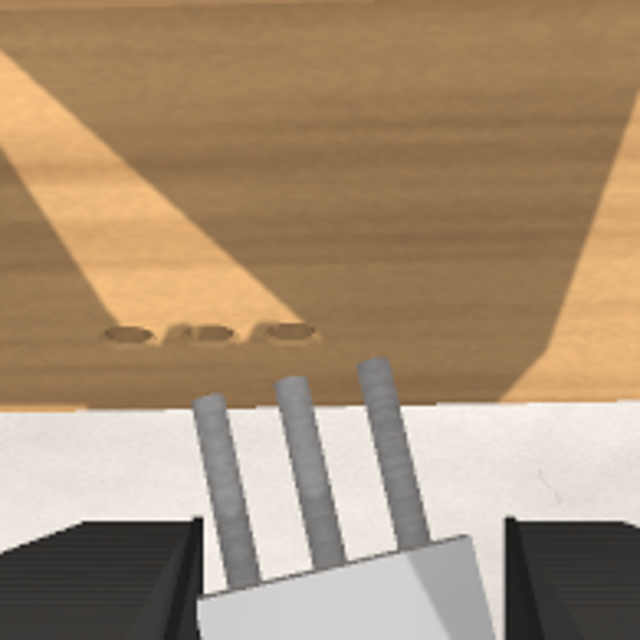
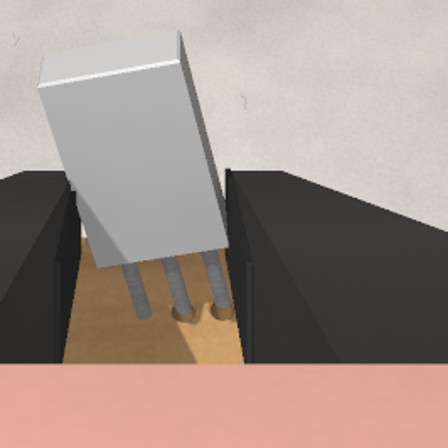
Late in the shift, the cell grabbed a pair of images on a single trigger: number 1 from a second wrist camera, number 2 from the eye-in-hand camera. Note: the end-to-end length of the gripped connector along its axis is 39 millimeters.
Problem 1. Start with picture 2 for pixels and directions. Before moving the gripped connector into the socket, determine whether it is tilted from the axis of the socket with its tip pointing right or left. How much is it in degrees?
14° right
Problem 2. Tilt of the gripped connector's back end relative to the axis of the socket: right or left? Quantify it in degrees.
14° left
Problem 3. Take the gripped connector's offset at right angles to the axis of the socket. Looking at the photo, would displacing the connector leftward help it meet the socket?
No
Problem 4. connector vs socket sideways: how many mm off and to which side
4.9 mm, left
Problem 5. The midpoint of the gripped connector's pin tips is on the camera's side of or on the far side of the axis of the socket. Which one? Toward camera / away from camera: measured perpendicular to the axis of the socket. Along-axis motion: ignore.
camera's side
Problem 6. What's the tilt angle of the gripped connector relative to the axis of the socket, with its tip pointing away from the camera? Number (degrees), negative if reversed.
-8
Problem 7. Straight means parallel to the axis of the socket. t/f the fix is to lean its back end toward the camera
true
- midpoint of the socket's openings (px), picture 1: (209, 336)
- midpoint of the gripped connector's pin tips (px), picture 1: (290, 380)
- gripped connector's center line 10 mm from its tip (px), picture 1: (326, 547)
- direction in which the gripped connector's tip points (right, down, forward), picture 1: [-0.22, -0.88, 0.42]
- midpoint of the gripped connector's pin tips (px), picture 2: (183, 307)
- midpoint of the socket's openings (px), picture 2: (222, 308)
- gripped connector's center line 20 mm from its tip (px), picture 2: (147, 187)
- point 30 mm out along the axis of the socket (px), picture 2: (230, 153)
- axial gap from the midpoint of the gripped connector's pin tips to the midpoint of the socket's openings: 3.9 mm
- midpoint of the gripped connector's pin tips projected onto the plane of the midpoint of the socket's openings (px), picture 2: (183, 326)
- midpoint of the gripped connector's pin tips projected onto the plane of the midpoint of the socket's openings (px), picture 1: (291, 319)
